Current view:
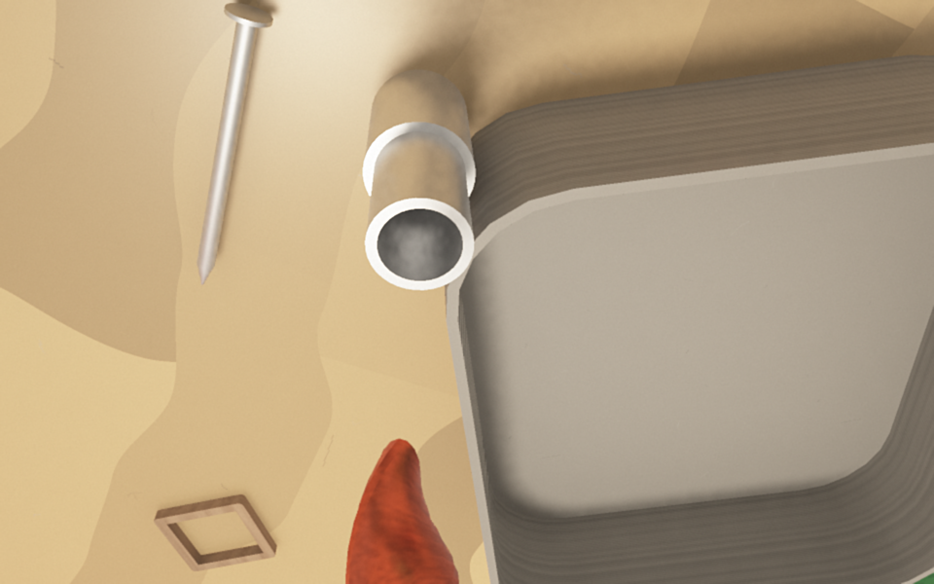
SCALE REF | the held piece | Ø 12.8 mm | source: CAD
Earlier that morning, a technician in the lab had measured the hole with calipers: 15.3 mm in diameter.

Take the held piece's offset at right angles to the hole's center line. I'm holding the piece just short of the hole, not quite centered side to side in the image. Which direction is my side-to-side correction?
Rightward.
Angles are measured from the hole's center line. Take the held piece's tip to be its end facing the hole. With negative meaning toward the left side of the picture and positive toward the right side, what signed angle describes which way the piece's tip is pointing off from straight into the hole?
-2°
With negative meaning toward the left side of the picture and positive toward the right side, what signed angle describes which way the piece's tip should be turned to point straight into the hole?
+2°
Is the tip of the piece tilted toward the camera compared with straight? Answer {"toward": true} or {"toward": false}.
{"toward": false}
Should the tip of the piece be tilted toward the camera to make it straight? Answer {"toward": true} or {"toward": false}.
{"toward": true}
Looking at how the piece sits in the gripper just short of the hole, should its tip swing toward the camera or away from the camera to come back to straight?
Its tip should swing 6° toward the camera.
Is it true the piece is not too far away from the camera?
No
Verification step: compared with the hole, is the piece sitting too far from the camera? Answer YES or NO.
YES
